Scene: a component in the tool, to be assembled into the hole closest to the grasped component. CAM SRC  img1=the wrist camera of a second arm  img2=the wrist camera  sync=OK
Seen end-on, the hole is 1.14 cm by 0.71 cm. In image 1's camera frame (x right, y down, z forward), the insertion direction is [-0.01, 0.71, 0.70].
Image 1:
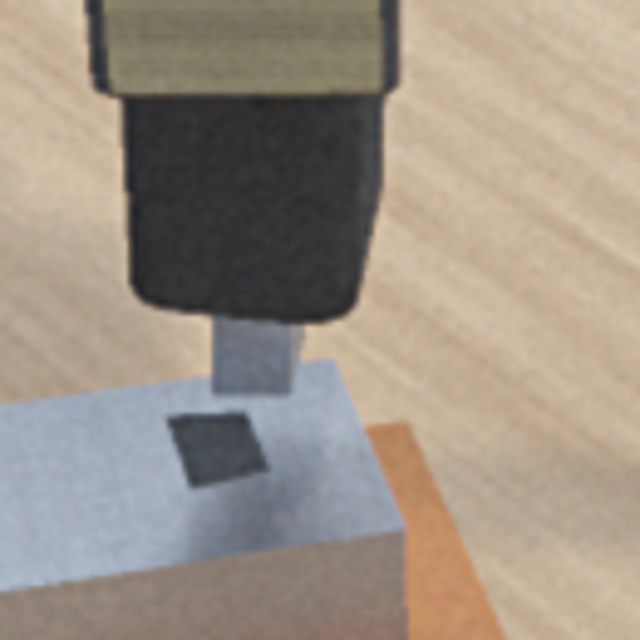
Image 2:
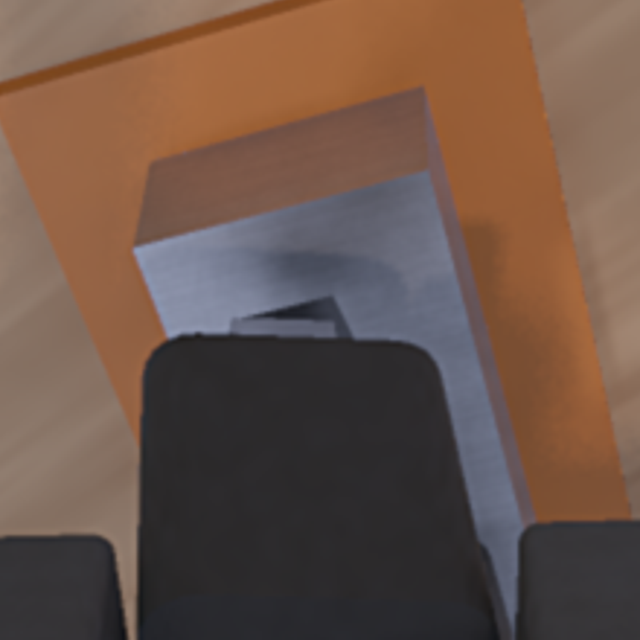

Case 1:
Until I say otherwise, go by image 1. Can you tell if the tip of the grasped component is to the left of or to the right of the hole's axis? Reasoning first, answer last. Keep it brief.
Tip at x=260, y=362, hole at x=218, y=446
Gap along the axis ≈ 7.9 mm
Pushed straight in, it lands at x=264, y=440
Its miss has a component of 46.5 px to the right
Scale that way ≈ 11.67 px/mm
Offset = 46.5 / 11.67 = 4.0 mm
Final answer: Right
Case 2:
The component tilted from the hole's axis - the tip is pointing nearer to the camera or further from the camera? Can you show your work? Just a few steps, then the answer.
Tip at x=260, y=362
20 mm back along its center line: x=257, y=160
If it were straight, that would be at x=251, y=148
The difference has a component of 11.4 px nearer to the camera
At about 6.44 px/mm, that's 11.4 / 6.44 = 1.8 mm
Its back end leans asin(1.8 / 20) = 5° that way, so its tip points further from the camera
Final answer: Further
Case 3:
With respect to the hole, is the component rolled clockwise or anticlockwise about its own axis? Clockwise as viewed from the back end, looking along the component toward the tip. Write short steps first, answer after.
Across its tip, its midline runs from x=224, y=358 to x=296, y=366
Matched to the hole, that would run from x=225, y=367 to x=296, y=357
So it's rolled about 21° clockwise
Final answer: Clockwise
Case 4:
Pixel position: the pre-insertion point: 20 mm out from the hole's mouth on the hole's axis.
x=206, y=241
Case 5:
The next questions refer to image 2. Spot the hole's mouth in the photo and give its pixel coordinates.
x=294, y=340
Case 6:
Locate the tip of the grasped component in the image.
x=279, y=351
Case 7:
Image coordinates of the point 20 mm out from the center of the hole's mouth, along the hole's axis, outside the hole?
x=286, y=472
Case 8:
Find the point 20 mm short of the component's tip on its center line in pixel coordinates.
x=291, y=485
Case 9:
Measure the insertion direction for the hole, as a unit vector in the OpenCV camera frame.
[0.05, -0.68, 0.73]
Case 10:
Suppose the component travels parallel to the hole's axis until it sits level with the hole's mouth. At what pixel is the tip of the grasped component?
x=282, y=302
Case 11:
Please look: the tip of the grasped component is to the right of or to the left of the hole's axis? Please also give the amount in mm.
Left, 1.2 mm
